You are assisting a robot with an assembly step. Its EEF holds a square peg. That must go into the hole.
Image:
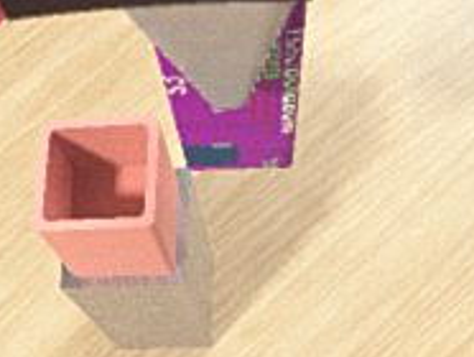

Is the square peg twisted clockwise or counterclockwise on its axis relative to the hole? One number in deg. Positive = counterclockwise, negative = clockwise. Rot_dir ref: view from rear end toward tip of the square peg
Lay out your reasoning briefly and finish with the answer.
Across its tip, its midline runs from (186, 123) to (291, 120)
Matched to the hole, that would run from (186, 121) to (291, 121)
So it's rolled about 2° counterclockwise
Final answer: +2
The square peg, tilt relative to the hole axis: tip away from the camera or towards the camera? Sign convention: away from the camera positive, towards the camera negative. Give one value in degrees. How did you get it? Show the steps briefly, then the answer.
If it were straight, the square peg would be seen about 28° from end-on
It's seen about 24° from end-on
Its rear end leans 28 - 24 = 4° towards the camera, so its tip points away from the camera
Final answer: +4
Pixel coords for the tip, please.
(238, 121)
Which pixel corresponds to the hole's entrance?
(95, 171)
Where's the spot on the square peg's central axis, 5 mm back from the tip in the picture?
(238, 111)
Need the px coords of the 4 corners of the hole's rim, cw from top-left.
(49, 129), (149, 123), (144, 217), (41, 222)
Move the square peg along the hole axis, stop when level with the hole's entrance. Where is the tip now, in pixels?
(239, 128)
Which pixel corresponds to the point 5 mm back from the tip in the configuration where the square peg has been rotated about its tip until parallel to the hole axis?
(237, 110)
